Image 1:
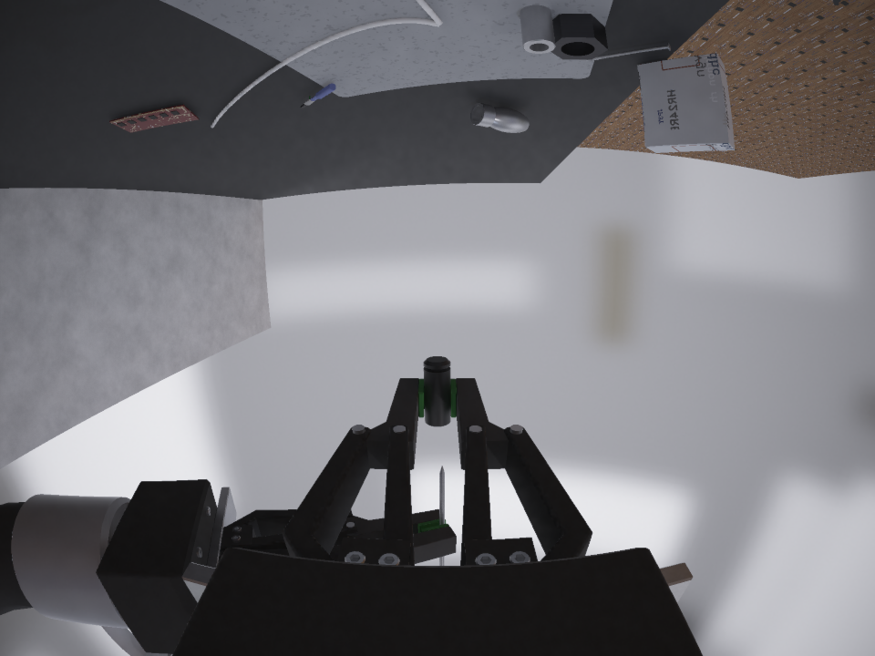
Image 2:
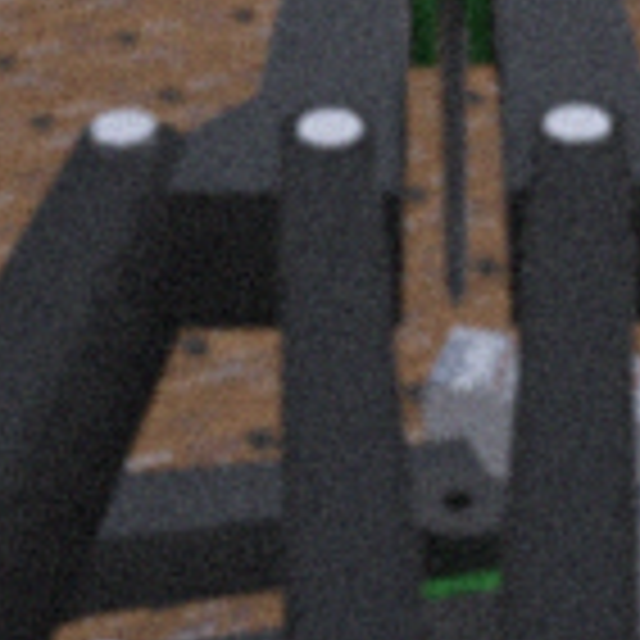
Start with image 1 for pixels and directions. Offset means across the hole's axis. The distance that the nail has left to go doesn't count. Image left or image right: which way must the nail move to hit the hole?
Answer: Image left

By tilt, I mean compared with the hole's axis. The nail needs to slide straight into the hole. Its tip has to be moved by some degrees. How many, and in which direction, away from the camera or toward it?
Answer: 2.0 degrees, toward the camera.

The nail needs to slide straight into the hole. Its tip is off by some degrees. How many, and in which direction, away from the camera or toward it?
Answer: 2.0 degrees, away from the camera.

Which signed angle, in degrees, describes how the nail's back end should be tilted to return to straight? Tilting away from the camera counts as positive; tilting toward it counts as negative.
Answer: +2.0°
